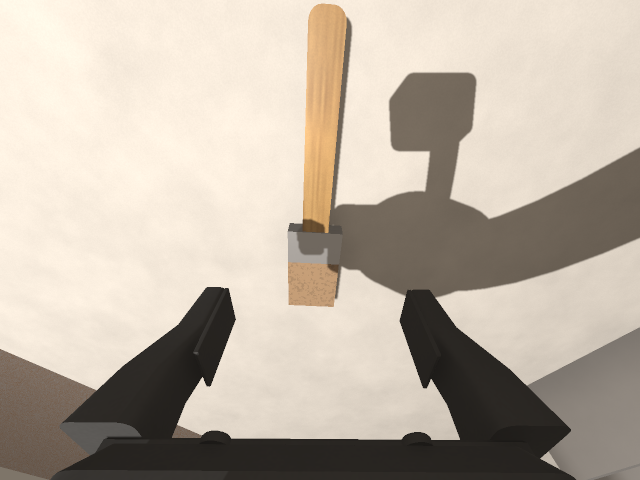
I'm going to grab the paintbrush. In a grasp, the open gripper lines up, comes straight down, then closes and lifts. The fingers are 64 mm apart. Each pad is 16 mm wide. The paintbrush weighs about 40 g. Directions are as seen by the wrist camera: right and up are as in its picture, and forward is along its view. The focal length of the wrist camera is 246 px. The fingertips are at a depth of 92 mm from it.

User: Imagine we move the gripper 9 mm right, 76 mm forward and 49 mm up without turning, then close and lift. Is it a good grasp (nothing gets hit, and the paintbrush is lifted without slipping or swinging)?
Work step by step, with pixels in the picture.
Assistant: Open fingertips: (285, 203) and (379, 204)
Their height above the table: 5 mm
Way in: clear.
The fingers overlap it by 7 mm from their tips.
Width at the pads: 18 mm
Once gripped, the pads press on it head-on.
Weight: about 40 g
Center of mass: (316, 219), 10 mm horizontally from the middle of where it's gripped
The pads can hold that.
Answer: Yes.

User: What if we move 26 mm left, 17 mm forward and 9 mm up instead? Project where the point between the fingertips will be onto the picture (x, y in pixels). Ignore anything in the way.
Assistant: (259, 274)

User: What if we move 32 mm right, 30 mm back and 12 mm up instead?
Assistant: (441, 288)

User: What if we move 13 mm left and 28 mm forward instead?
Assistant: (292, 289)

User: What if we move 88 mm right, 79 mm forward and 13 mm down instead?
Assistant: (445, 294)

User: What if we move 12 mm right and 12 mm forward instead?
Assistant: (345, 297)

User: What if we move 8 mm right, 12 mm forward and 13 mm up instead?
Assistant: (336, 266)

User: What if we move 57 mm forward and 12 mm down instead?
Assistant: (318, 300)

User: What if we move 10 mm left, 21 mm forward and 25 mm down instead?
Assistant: (295, 348)
